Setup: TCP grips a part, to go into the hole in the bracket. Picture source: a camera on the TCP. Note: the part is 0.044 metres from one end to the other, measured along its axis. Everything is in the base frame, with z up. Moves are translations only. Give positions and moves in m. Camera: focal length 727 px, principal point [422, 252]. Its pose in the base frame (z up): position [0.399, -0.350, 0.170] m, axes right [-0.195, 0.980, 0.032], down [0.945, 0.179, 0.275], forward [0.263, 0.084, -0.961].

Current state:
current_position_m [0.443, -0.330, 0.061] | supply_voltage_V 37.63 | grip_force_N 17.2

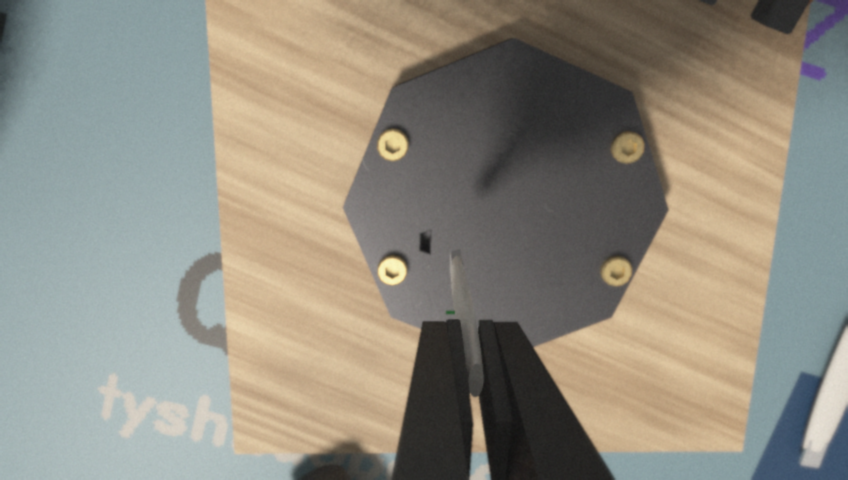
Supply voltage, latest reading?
37.63 V
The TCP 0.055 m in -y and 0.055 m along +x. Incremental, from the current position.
[0.055, -0.055, 0.000]
